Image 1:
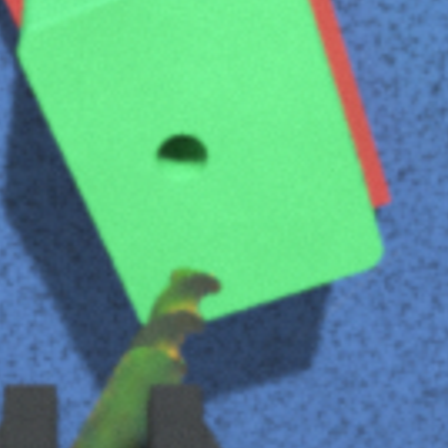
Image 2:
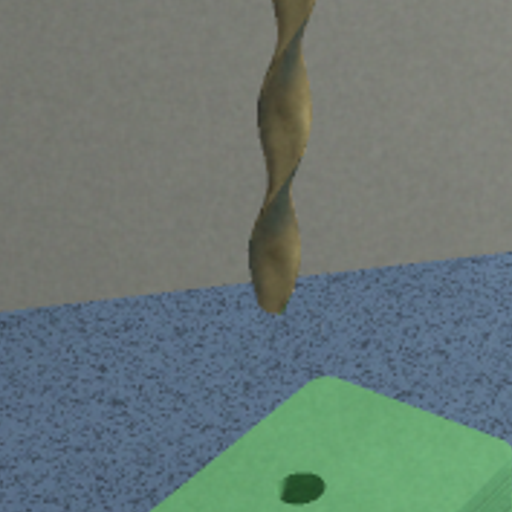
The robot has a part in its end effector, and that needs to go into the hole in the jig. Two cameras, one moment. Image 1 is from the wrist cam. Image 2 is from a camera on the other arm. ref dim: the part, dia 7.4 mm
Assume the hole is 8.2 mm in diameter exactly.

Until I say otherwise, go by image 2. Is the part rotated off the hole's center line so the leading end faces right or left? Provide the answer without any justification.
left

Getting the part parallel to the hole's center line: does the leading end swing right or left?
right

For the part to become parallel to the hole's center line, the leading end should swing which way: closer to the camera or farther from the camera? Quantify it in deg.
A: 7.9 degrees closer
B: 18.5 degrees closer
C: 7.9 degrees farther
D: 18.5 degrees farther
D

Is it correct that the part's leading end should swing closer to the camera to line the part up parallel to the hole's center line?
no

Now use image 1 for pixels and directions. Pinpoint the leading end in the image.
[196, 281]

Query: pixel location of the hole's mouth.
[181, 157]

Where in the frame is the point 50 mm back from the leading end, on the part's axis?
[139, 397]

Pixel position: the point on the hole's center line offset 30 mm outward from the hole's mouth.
[190, 267]

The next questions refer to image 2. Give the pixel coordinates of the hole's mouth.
[300, 488]

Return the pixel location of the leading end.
[270, 308]

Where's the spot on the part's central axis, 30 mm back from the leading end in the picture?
[286, 83]

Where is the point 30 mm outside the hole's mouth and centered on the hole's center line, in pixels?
[272, 326]

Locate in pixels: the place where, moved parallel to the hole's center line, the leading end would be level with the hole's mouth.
[301, 490]

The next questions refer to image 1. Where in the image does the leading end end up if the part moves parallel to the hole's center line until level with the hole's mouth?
[186, 157]
